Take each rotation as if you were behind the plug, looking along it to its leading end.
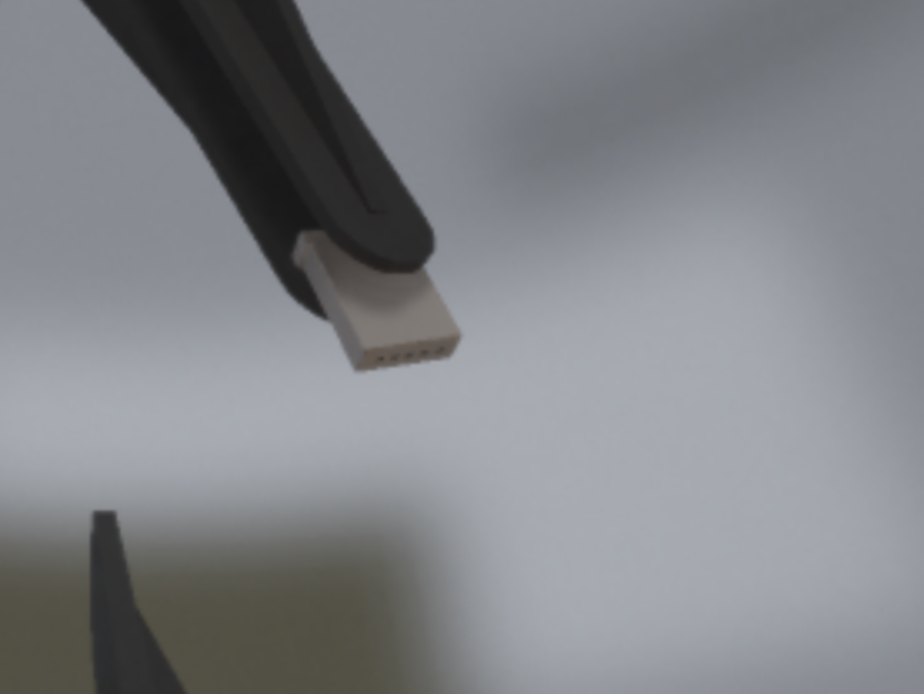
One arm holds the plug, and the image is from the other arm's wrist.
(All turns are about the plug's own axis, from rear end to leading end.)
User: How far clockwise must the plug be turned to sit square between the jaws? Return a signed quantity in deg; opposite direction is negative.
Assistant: -17.8
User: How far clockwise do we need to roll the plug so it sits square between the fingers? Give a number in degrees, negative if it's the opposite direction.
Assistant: -17.8
